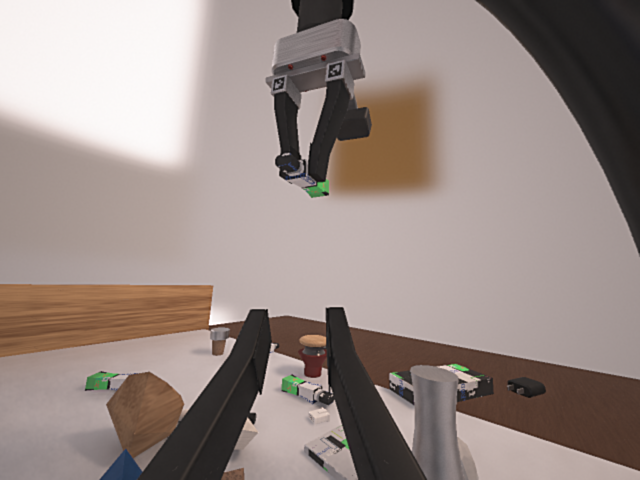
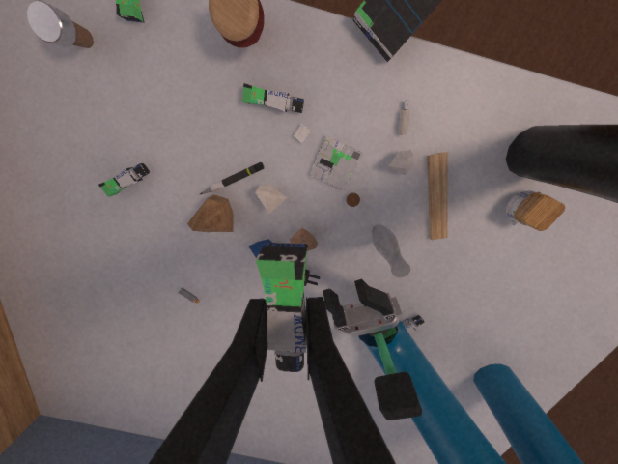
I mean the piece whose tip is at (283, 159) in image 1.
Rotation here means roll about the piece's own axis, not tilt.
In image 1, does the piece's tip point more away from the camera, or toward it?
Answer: Toward
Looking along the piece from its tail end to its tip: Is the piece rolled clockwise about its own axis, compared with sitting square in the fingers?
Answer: Yes
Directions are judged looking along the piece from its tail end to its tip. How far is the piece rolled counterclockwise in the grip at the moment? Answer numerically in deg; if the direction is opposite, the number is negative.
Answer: -6
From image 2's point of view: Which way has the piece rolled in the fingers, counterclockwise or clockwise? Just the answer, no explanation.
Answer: Clockwise
